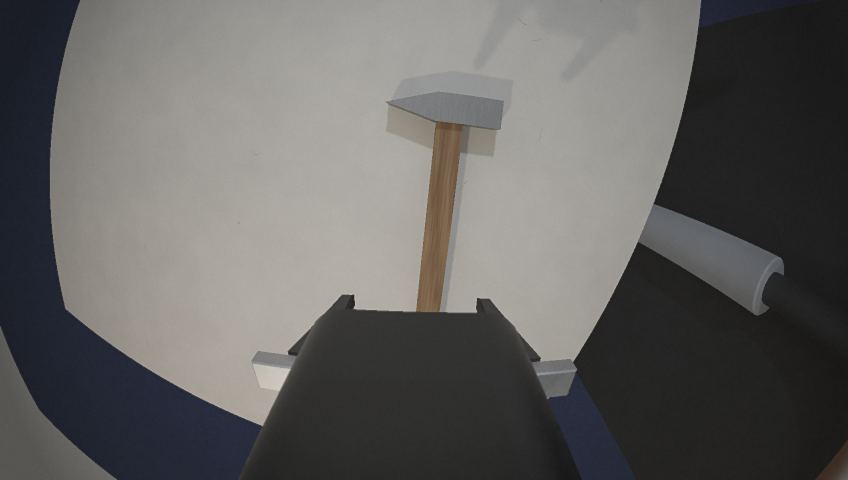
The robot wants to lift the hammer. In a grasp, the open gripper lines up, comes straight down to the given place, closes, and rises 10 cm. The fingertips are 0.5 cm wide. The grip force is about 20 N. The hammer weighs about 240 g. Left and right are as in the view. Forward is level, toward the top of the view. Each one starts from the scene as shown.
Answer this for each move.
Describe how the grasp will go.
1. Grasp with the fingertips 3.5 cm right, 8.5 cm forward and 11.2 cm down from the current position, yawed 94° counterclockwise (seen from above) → It's held firmly, and lifts cleanly.
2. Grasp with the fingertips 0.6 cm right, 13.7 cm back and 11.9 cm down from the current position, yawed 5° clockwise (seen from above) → It swings in the fingers, since they grip too far from its center of mass.
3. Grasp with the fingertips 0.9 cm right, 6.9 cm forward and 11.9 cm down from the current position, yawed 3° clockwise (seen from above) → It's held firmly, and lifts cleanly.
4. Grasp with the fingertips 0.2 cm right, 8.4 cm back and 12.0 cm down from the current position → It swings in the fingers, since they grip too far from its center of mass.
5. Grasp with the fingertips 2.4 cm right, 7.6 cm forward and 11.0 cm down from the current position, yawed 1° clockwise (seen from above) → A finger hits the hammer on the way in.
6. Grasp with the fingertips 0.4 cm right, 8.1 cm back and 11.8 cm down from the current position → It swings in the fingers, since they grip too far from its center of mass.
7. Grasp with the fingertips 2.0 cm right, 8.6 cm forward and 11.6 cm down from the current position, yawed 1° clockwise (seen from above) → A finger hits the hammer on the way in.
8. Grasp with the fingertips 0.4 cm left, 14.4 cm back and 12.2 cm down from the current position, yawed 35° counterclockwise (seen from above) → A finger catches its edge, and pushes it aside.
